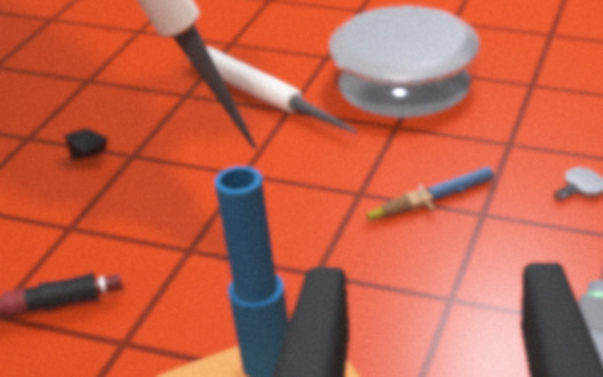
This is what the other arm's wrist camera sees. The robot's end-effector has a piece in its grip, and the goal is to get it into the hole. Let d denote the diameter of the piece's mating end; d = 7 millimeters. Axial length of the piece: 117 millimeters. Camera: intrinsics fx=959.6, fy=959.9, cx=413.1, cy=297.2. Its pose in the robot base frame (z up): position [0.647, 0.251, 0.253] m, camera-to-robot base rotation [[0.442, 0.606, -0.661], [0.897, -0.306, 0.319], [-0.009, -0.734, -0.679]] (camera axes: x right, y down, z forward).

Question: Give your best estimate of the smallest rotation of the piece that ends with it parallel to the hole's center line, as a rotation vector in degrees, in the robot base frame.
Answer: [-19, 5, 0]
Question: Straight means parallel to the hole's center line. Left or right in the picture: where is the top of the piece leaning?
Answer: Left
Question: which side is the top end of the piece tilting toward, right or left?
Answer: left
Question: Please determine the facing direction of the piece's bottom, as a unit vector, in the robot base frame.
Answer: [0.09, 0.33, -0.94]
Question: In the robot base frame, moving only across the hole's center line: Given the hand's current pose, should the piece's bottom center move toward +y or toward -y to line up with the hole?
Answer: -y
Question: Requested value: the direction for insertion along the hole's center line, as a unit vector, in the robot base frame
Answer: [0.00, 0.00, -1.00]
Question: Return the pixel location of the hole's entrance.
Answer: (238, 179)
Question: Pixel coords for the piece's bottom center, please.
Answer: (254, 147)
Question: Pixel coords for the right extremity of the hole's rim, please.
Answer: (255, 176)
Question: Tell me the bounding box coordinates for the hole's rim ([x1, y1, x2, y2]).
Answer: [220, 169, 255, 189]
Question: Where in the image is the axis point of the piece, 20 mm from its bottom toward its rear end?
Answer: (220, 92)
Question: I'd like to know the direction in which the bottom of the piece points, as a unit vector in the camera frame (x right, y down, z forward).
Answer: [0.34, 0.64, 0.68]
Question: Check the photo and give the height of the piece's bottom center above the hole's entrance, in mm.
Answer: 10
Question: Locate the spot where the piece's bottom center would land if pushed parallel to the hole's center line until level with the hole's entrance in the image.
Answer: (259, 176)
